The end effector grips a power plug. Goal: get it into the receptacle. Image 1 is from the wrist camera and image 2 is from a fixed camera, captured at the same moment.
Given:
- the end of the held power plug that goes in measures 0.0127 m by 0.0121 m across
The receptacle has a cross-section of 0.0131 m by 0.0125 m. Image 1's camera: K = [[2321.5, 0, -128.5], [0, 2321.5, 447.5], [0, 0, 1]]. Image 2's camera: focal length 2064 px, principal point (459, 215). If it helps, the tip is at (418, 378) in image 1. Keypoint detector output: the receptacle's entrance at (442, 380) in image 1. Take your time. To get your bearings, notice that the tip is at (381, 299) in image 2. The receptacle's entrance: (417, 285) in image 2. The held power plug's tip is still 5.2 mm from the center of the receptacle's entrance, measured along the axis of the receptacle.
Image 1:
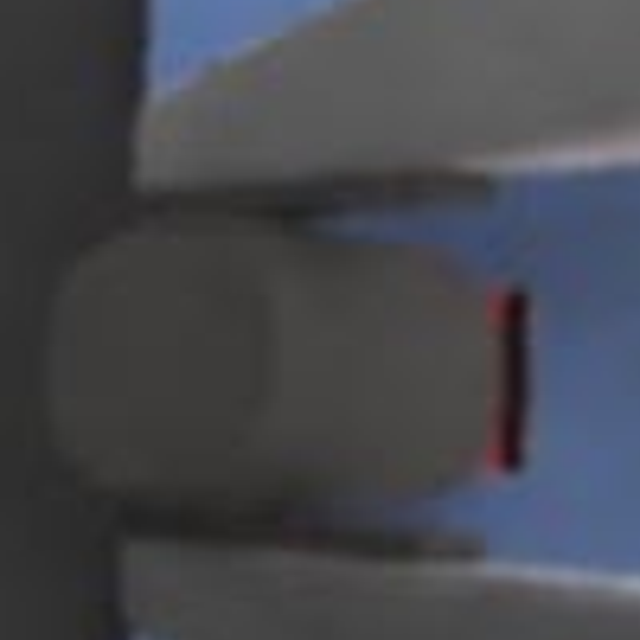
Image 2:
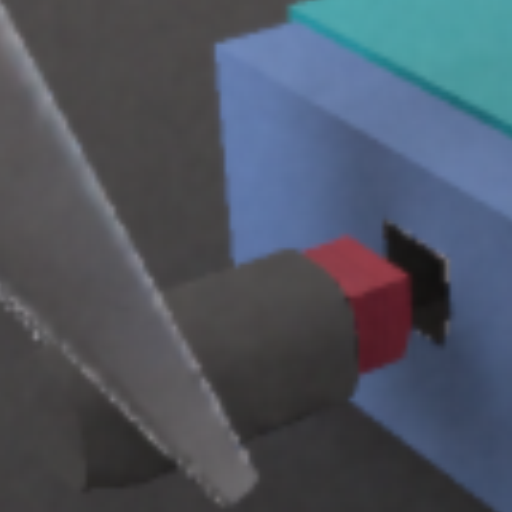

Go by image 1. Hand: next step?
It's lined up and straight, so guide it straight in.
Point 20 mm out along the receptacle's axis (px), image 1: (343, 373)
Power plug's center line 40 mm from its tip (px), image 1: (182, 363)
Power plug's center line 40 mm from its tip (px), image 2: (79, 414)
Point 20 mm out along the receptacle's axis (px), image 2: (276, 339)
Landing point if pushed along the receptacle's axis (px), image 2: (417, 285)
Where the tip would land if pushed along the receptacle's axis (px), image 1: (443, 380)
